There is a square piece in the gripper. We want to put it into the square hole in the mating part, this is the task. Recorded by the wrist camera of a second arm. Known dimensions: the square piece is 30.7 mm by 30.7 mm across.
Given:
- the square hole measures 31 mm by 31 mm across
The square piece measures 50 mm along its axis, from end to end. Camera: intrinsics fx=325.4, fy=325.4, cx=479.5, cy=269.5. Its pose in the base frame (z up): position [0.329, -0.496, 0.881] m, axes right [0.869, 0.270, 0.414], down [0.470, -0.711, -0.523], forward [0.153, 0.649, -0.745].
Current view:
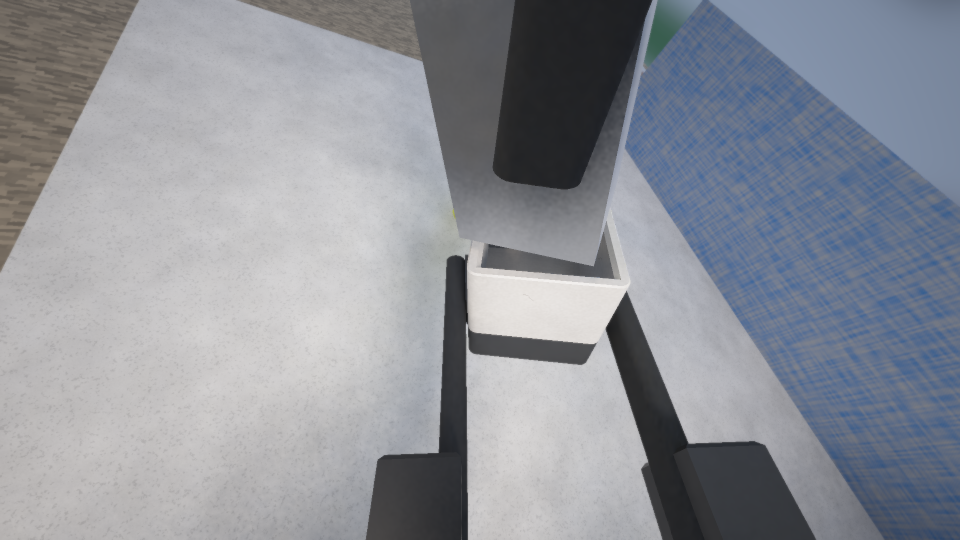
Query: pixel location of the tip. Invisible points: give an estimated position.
x=541, y=209

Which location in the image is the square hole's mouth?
x=545, y=226

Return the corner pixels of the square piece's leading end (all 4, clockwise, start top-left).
x=505, y=170, x=616, y=183, x=593, y=266, x=459, y=237

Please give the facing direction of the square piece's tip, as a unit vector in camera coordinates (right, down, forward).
[0.11, 0.68, 0.73]

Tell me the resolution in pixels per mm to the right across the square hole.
3.9

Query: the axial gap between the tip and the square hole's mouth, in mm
6 mm

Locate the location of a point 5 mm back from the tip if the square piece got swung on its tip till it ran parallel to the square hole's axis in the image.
x=544, y=192

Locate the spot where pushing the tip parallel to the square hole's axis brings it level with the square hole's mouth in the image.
x=538, y=228

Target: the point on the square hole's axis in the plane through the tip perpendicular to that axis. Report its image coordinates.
x=549, y=207

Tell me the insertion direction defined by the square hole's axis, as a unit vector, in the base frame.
[0.41, 0.00, -0.91]

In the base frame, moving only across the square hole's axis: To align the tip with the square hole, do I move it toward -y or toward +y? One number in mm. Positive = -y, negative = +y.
-1

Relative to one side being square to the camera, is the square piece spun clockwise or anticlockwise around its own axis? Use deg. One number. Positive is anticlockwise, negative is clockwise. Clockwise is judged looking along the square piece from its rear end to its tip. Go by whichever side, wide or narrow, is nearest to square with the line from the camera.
-15

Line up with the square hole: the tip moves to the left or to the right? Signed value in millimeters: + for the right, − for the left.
2

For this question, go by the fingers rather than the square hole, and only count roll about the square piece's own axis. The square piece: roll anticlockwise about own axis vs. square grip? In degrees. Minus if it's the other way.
-17

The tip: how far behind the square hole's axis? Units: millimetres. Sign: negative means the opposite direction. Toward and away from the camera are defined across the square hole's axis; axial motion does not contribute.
-1

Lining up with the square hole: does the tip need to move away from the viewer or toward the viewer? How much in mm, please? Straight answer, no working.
Away, 1 mm

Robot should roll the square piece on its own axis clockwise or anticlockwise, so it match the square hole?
anticlockwise

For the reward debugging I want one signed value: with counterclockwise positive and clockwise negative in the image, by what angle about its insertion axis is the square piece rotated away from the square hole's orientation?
-18°

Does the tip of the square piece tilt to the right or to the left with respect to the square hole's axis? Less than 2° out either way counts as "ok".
Right

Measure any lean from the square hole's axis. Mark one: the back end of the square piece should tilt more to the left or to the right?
right

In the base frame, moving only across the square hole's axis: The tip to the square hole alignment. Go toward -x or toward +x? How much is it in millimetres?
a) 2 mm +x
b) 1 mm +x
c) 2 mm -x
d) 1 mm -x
a

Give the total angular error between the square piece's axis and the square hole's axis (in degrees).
7°
